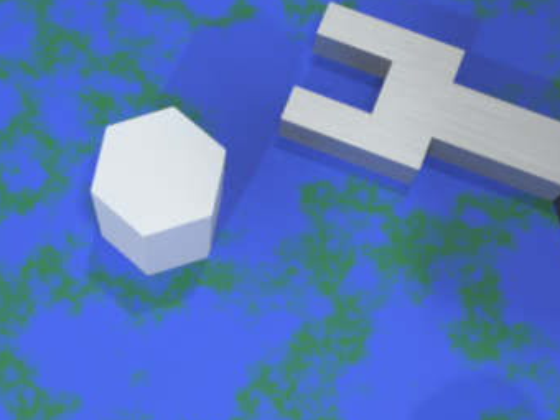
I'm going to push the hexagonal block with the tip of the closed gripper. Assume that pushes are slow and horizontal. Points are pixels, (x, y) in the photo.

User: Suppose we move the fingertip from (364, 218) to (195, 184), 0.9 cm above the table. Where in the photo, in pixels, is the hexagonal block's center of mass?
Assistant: (160, 195)

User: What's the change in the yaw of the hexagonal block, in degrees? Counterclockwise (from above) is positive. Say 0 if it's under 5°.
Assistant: 26
